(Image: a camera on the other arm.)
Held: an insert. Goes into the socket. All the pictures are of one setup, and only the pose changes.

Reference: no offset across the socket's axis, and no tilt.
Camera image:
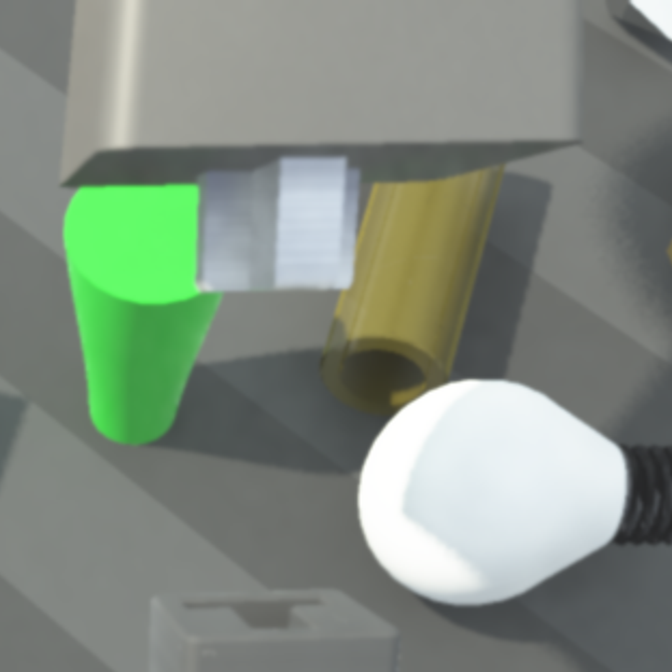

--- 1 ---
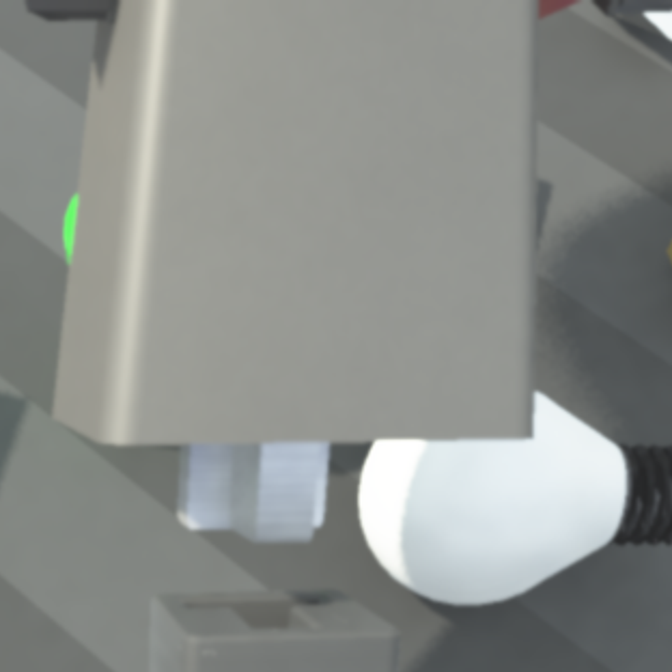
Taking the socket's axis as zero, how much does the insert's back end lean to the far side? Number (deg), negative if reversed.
0
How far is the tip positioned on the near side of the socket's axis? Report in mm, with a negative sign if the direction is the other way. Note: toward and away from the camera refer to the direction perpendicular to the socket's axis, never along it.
-2.4
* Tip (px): (262, 531)
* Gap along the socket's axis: 5.9 mm

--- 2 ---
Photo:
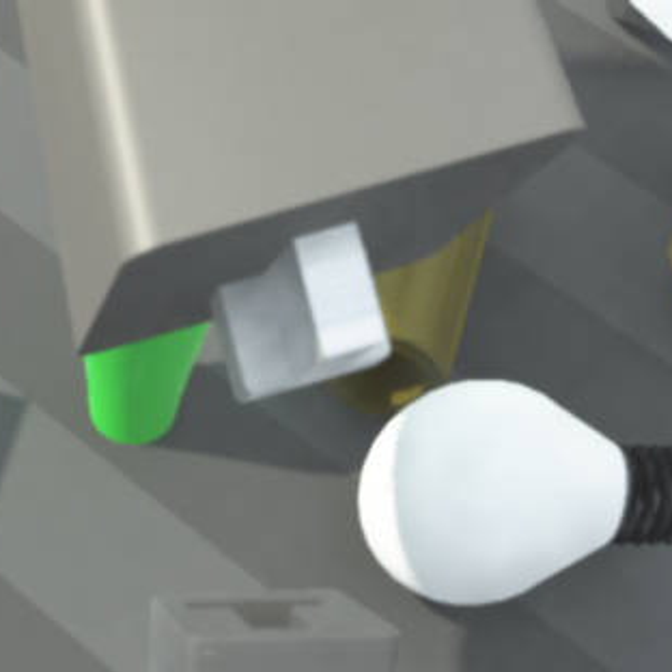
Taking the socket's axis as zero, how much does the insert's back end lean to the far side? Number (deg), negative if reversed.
+10
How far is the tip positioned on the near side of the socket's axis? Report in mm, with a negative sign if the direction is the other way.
+1.7
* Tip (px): (329, 367)
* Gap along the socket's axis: 18.7 mm

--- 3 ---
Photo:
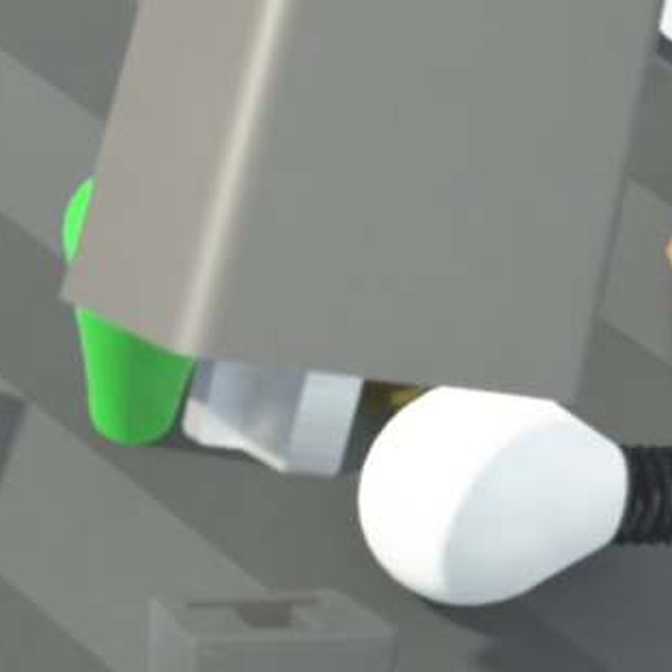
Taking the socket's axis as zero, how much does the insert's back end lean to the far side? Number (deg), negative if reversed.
-4
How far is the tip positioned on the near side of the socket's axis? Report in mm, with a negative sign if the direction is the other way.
0.0
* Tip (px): (276, 456)
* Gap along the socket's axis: 12.1 mm

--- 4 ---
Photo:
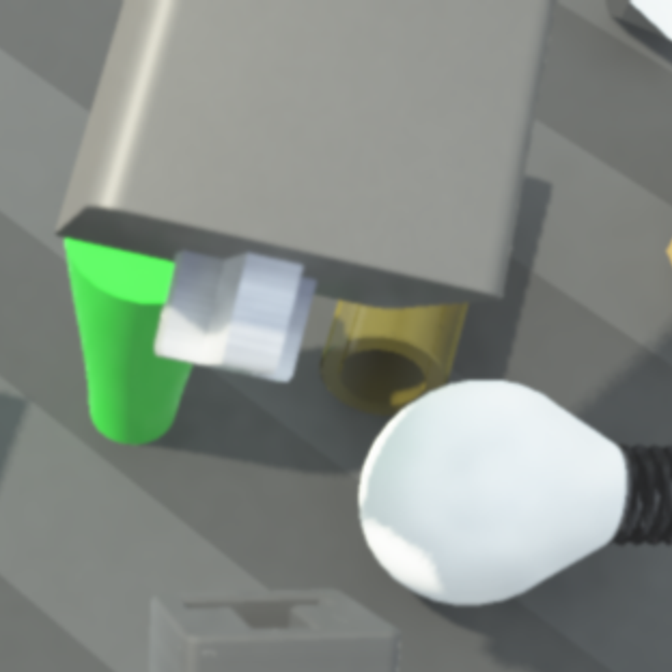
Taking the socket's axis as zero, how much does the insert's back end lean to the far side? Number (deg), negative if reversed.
+4
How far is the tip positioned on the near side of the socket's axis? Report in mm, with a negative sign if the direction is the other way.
-8.8
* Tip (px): (231, 368)
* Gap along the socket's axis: 18.3 mm

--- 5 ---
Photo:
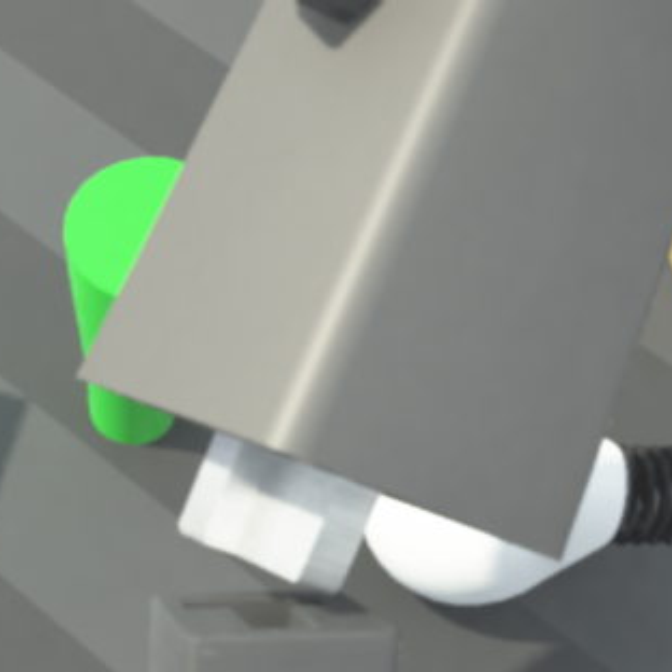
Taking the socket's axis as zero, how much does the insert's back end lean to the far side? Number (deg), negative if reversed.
+7
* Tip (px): (270, 567)
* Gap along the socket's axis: 3.5 mm

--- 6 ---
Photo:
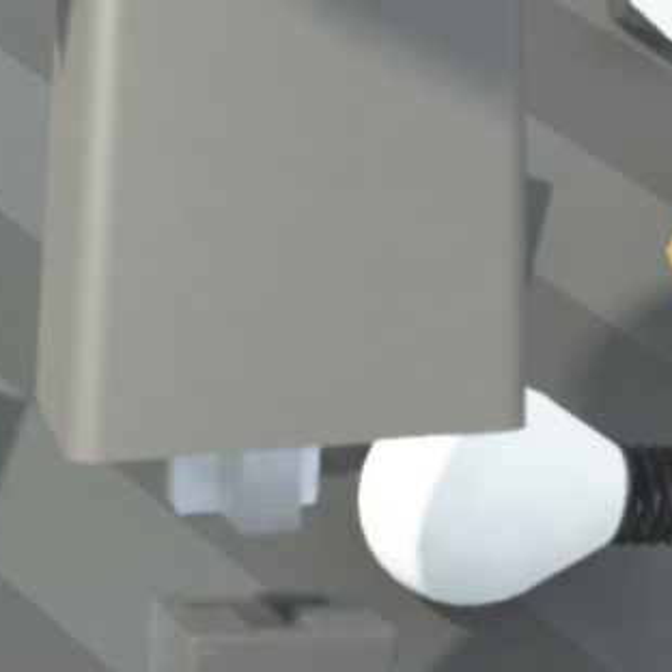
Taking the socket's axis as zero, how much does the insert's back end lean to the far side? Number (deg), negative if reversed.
-7
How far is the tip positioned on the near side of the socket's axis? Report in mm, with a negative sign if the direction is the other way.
+0.5
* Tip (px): (252, 515)
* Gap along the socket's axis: 7.7 mm

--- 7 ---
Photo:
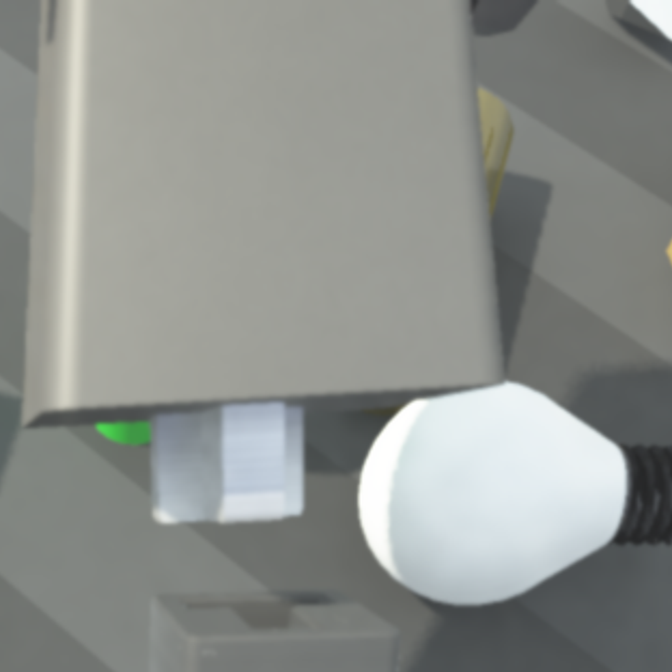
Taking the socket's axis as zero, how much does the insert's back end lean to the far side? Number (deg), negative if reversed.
+6
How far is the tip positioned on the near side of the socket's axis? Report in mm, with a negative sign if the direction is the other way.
+2.0
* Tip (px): (237, 519)
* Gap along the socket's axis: 7.6 mm
